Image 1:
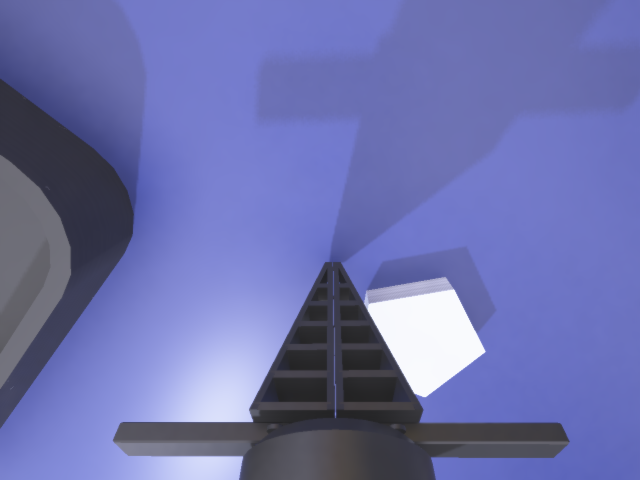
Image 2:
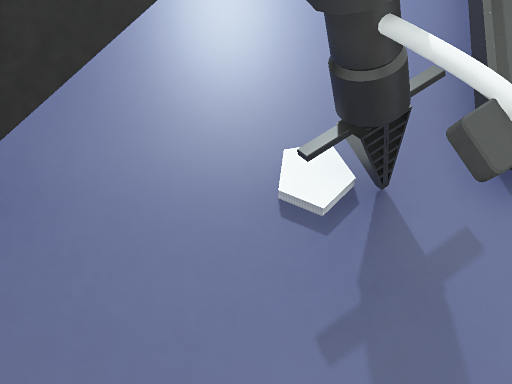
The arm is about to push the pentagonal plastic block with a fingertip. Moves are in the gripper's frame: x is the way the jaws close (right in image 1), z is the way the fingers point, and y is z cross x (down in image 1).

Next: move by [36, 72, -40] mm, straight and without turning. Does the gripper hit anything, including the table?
Yes

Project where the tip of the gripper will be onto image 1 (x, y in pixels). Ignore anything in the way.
[404, 420]

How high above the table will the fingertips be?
18 mm

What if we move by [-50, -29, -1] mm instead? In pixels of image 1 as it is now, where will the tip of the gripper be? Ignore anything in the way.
[215, 222]
